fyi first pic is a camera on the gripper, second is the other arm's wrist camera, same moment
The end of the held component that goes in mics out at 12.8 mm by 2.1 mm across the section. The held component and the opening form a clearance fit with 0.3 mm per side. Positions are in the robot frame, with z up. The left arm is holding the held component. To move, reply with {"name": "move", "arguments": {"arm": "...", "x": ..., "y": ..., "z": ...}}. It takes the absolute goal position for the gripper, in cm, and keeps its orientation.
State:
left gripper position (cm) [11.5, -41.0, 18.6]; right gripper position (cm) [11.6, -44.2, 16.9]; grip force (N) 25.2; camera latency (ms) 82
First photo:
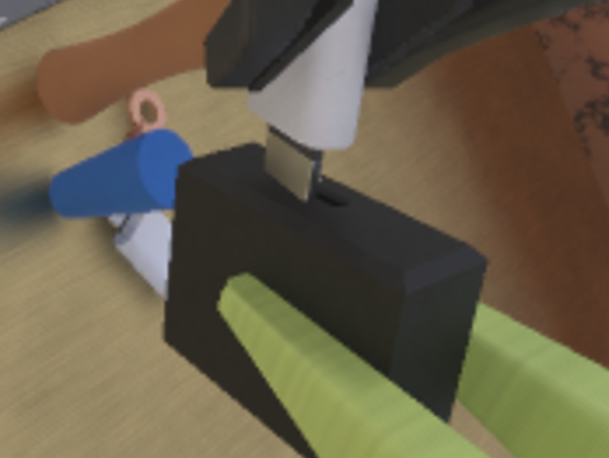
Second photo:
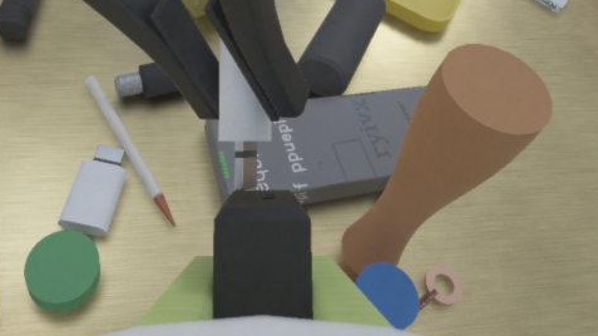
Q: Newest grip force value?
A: 25.2 N
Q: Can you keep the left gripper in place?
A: {"name": "move", "arguments": {"arm": "left", "x": 11.5, "y": -41.0, "z": 18.6}}
